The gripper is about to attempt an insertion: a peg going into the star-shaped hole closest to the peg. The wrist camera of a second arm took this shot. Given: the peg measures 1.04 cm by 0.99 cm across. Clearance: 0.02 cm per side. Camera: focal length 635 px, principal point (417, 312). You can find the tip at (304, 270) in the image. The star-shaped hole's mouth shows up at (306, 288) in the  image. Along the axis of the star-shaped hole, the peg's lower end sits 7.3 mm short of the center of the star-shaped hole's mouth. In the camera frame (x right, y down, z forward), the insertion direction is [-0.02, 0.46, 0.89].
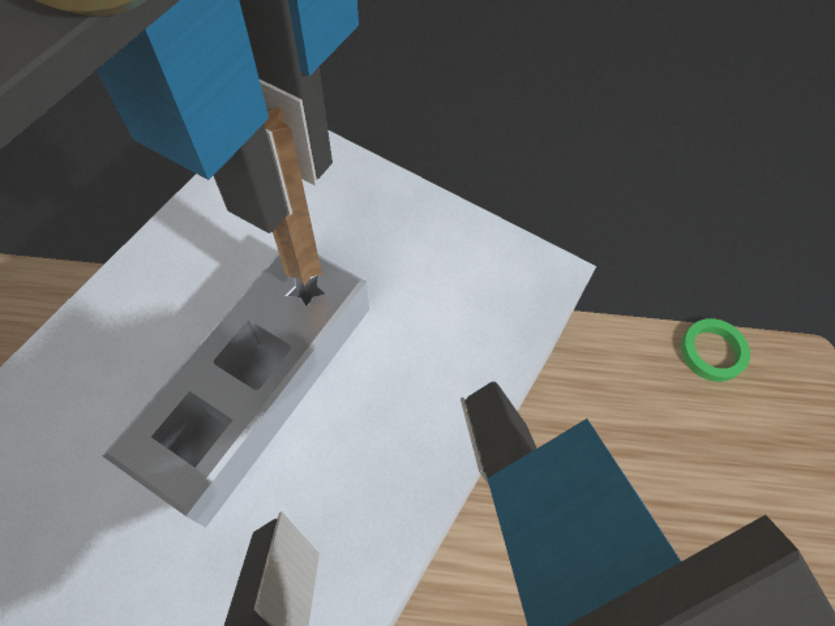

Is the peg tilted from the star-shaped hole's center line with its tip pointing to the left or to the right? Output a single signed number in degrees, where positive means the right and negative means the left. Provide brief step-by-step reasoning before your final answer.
Tip at (304, 270)
50 mm back along its center line: (274, 154)
If it were straight, that would be at (274, 154)
The difference has a component of 0.0 px to the left
At about 4.56 px/mm, that's 0.0 / 4.56 = 0.0 mm
Its upper end leans asin(0.0 / 50) = 0° that way
Answer: 0
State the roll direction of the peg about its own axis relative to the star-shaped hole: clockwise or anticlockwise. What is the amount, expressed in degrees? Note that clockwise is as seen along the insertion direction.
Anticlockwise, 1°
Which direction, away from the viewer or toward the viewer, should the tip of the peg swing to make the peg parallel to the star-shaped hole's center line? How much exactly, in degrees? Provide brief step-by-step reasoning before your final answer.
If it were straight, the peg would be seen about 32° from end-on
It's seen about 32° from end-on
Its upper end leans 32 - 32 = 0°
Answer: 0°
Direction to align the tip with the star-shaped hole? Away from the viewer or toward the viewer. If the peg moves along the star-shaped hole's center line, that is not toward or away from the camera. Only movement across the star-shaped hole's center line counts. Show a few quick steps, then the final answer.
Tip at (304, 270), star-shaped hole at (306, 288)
Gap along the axis ≈ 7.3 mm
Pushed straight in, it lands at (307, 283)
Its miss has a component of 5.0 px away from the viewer
Scale that way ≈ 2.86 px/mm
Offset = 5.0 / 2.86 = 1.7 mm
Answer: Toward
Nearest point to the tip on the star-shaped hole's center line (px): (303, 276)
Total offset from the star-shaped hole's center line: 1.9 mm
